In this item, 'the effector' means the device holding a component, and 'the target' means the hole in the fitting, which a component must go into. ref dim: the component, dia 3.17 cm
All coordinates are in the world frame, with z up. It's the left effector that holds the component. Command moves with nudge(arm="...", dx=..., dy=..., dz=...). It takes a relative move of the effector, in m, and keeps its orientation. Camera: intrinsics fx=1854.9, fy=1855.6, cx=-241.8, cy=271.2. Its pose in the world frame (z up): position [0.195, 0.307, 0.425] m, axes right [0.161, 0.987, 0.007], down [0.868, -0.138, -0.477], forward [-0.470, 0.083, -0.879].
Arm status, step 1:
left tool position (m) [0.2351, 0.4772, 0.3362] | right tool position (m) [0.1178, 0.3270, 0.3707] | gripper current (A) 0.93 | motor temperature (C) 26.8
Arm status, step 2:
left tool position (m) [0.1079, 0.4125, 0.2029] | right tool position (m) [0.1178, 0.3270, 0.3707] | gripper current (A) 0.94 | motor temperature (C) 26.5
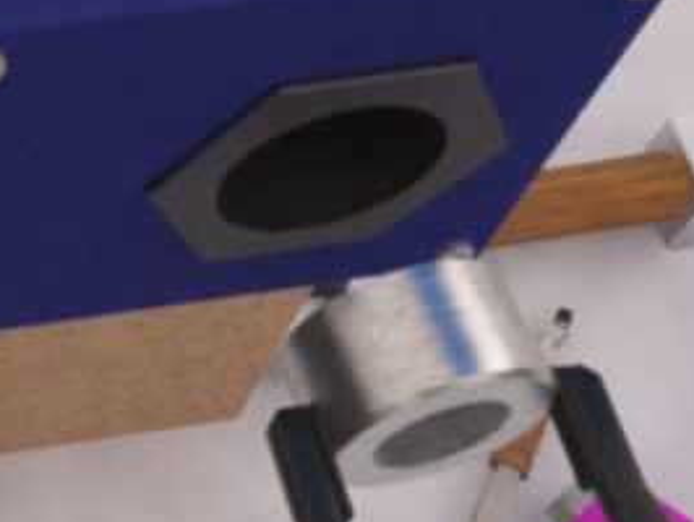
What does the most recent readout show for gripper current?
0.94 A
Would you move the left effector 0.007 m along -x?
nudge(arm="left", dx=-0.0070, dy=0.0000, dz=0.0000)
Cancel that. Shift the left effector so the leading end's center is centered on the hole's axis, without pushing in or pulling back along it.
nudge(arm="left", dx=0.0000, dy=-0.0045, dz=0.0084)
